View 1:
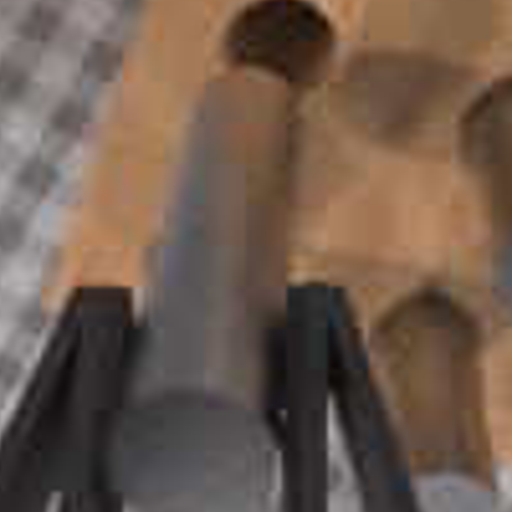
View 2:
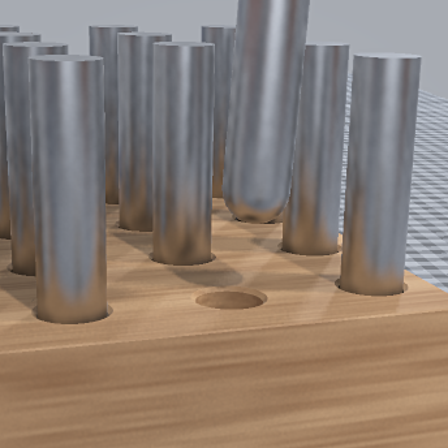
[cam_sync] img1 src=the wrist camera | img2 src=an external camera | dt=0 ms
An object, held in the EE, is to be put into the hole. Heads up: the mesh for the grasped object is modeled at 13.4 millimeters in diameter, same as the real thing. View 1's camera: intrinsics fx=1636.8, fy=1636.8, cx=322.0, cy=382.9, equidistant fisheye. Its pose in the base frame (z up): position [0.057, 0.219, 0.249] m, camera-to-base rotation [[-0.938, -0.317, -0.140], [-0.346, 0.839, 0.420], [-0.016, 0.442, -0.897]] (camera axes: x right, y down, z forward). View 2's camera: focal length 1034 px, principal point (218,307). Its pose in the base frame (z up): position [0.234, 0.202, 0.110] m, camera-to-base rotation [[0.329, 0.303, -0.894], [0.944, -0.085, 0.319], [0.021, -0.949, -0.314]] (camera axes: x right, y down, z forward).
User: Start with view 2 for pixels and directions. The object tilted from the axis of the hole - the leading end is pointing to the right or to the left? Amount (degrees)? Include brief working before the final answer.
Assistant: Leading end at (253,222)
30 mm back along its center line: (267,67)
If it were straight, that would be at (258,67)
The difference has a component of 9.8 px to the right
At about 5.3 px/mm, that's 9.8 / 5.3 = 1.8 mm
Its rear end leans asin(1.8 / 30) = 3° that way, so its leading end points to the left
Answer: left, 3°
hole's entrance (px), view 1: (283,48)
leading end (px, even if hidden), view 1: (248,104)
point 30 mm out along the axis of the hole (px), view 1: (272,117)
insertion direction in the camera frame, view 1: [0.02, -0.44, 0.90]
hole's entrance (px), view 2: (229,297)
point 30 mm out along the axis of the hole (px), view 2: (232,149)
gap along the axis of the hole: 15.8 mm
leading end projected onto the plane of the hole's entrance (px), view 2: (250,299)
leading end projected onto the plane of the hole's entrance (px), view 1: (256,69)

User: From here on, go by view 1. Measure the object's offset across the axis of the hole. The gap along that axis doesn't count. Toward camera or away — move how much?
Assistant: 3.3 mm toward the camera.

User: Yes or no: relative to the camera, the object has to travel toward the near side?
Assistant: Yes
